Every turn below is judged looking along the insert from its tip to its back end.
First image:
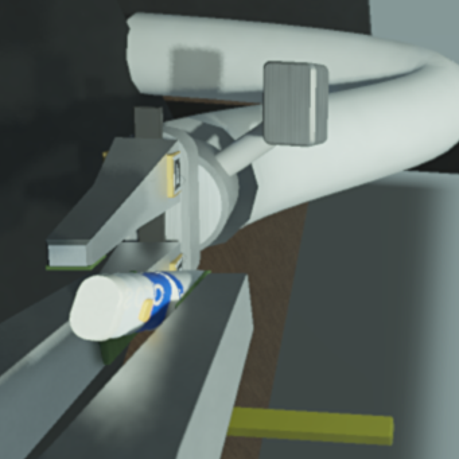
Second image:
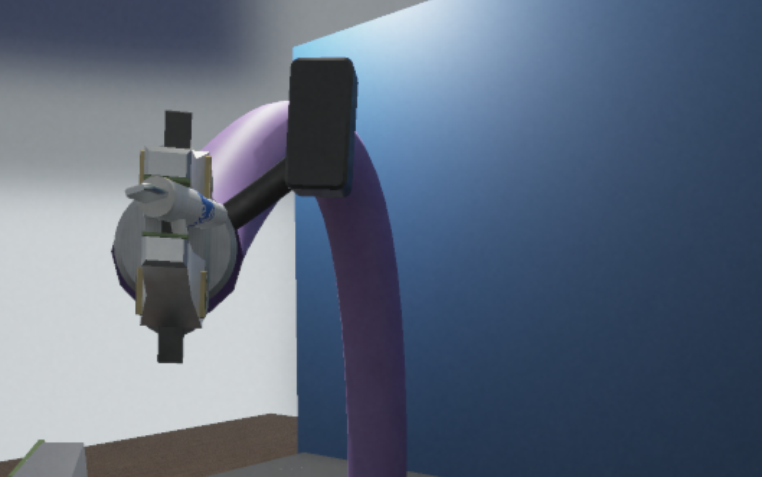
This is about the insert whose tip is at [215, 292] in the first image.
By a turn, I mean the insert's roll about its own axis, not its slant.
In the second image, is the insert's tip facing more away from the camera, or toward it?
Toward
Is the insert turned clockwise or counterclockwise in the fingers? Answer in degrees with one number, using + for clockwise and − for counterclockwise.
-15.8
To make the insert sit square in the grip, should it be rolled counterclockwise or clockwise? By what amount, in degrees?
Clockwise, 15.8 degrees
